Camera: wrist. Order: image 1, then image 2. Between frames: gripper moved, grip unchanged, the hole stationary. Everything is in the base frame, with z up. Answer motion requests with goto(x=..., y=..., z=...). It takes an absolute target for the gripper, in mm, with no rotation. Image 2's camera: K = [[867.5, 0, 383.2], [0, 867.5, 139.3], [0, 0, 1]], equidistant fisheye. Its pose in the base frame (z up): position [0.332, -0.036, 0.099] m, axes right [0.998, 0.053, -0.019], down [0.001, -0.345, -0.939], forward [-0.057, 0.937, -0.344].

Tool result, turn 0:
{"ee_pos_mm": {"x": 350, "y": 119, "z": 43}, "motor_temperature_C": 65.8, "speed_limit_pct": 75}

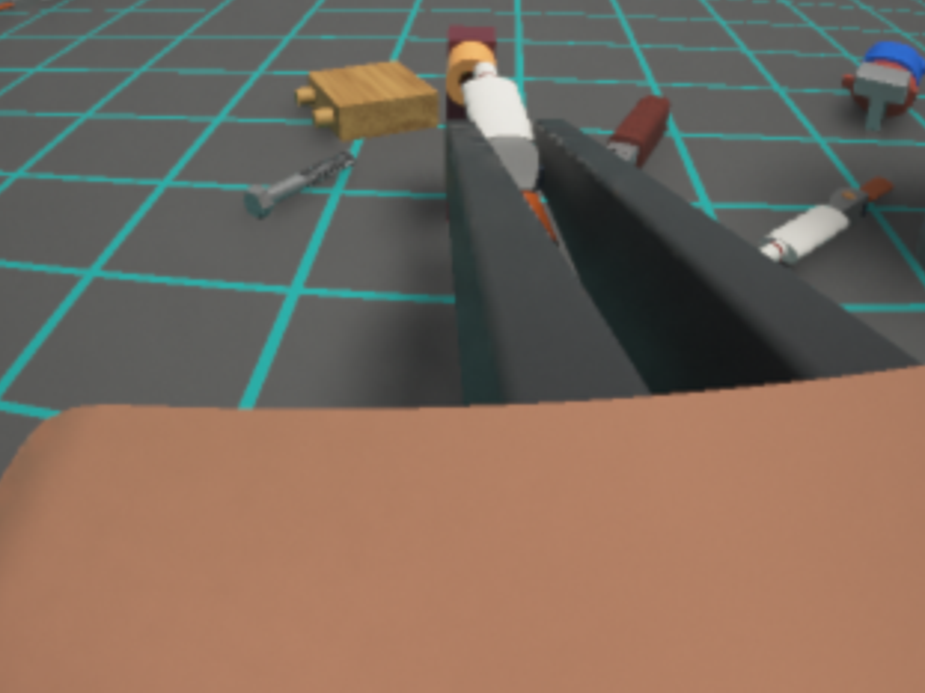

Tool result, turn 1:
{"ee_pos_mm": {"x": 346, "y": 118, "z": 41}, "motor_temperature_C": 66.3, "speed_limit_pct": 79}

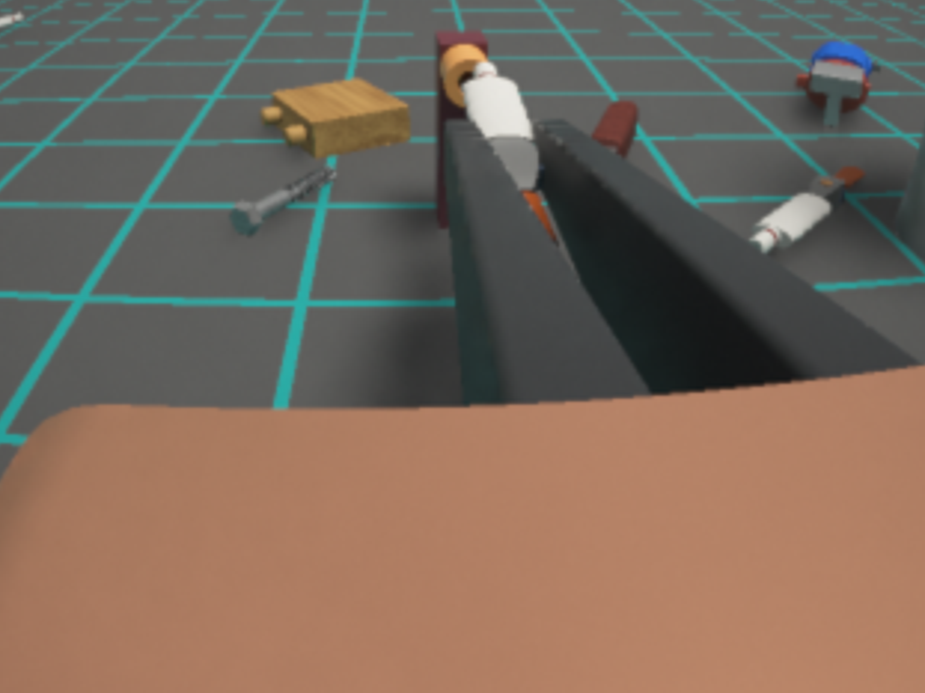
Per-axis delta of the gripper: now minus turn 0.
{"x": -4, "y": -1, "z": -2}
